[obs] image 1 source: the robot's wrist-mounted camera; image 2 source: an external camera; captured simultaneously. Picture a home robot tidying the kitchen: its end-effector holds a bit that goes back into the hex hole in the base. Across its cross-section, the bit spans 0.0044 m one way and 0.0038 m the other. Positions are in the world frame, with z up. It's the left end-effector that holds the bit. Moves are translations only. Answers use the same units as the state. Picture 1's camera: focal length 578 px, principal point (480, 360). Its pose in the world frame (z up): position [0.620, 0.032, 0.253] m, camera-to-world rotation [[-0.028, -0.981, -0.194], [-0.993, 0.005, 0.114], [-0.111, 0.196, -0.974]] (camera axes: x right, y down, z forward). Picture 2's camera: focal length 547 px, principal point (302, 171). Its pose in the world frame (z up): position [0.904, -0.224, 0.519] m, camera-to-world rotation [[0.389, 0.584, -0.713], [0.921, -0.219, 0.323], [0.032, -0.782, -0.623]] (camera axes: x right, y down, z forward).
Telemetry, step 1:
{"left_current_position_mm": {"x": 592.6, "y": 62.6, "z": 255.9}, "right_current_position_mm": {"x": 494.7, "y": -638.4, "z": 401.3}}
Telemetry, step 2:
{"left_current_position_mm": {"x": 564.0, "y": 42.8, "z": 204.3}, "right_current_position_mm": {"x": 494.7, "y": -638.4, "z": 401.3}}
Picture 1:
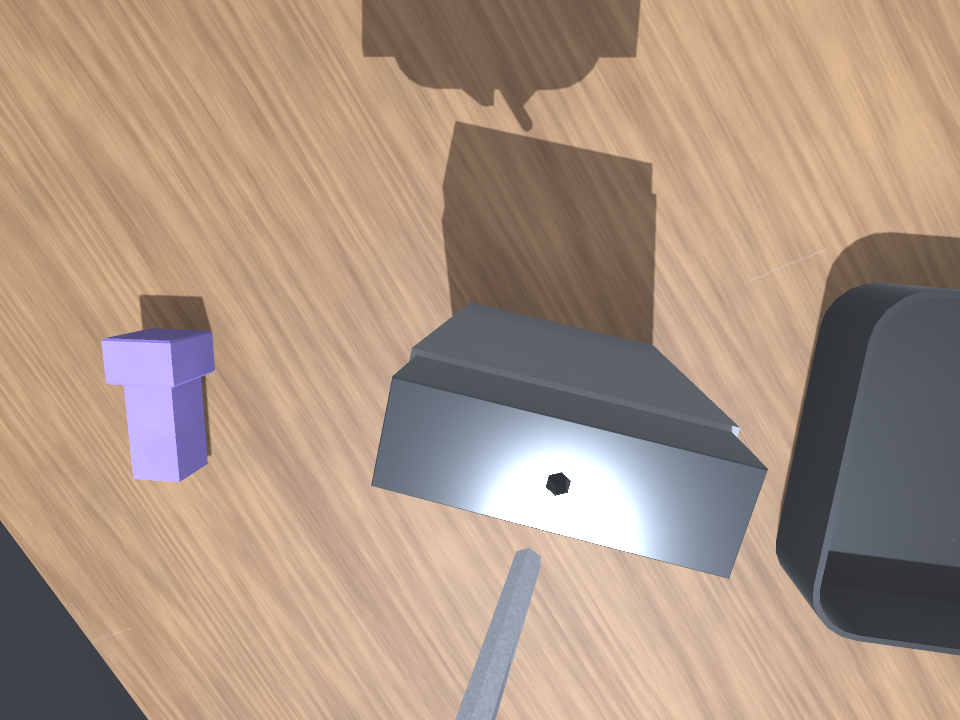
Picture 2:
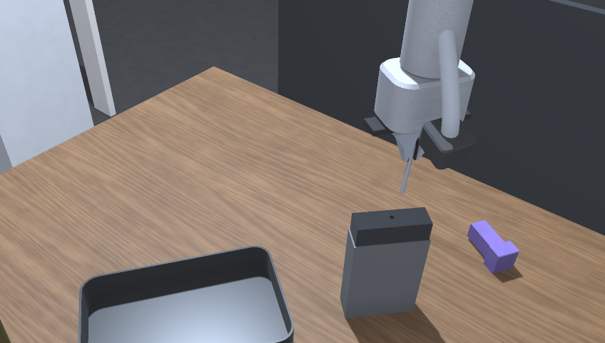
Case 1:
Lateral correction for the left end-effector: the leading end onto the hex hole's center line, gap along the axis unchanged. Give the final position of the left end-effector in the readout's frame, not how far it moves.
{"x": 562.3, "y": 37.6, "z": 204.3}
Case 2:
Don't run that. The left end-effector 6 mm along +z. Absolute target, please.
{"x": 564.0, "y": 42.8, "z": 210.3}
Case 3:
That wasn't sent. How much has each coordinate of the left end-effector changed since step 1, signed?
{"x": -28.6, "y": -19.8, "z": -51.6}
